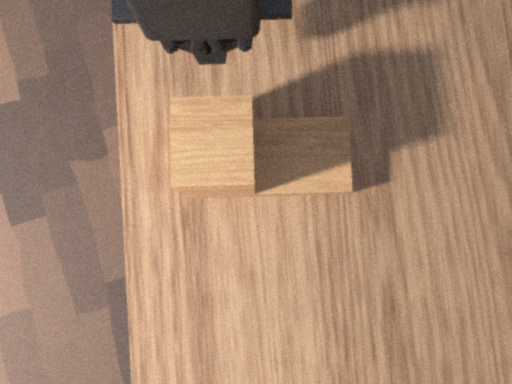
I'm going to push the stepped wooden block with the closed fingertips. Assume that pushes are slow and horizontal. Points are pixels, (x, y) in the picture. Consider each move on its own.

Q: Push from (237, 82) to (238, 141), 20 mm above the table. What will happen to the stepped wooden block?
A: It slides along with almost no turn.

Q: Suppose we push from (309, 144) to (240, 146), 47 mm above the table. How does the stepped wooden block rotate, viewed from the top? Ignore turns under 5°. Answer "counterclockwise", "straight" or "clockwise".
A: straight
